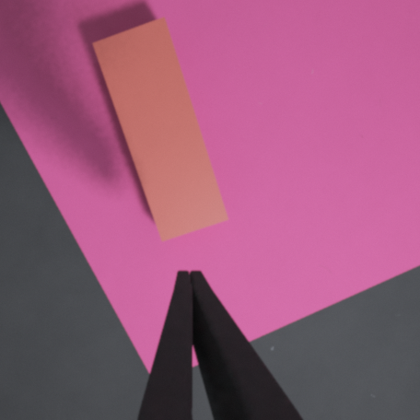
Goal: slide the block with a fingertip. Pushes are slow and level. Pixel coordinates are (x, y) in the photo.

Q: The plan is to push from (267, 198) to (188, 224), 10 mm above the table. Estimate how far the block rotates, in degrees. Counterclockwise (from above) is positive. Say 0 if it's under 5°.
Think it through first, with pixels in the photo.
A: In the photo, it goes mostly left.
The center of mass is at (163, 135).
The push's line passes below the center of mass.
Pushing left, below the center of mass, turns it clockwise.
Answer: -20
